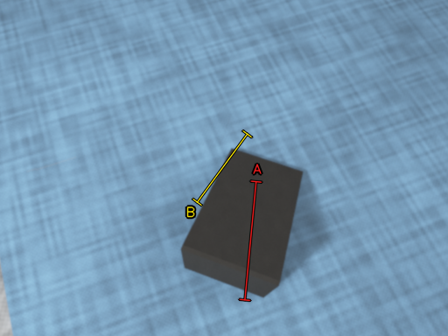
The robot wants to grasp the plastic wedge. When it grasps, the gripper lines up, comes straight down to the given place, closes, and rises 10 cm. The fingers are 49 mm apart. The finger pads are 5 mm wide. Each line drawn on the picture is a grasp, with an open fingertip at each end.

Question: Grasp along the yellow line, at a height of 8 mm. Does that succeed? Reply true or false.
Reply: false
